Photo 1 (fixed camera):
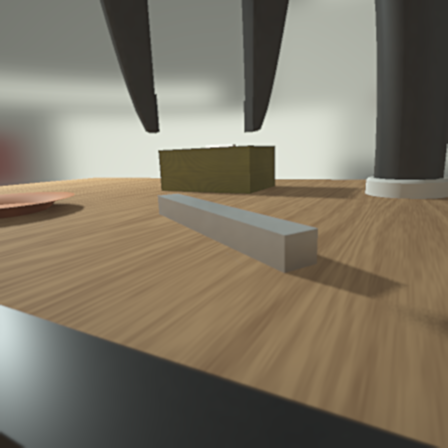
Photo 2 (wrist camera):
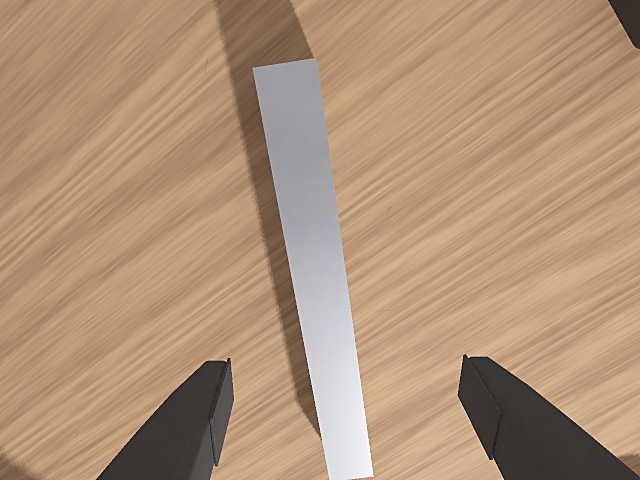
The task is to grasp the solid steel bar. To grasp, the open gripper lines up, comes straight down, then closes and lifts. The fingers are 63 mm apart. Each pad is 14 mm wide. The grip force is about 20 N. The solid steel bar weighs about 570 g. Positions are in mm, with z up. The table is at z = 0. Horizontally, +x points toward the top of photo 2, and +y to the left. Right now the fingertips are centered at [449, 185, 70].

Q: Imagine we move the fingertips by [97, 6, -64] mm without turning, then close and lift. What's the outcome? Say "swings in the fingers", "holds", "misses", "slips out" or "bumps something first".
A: misses
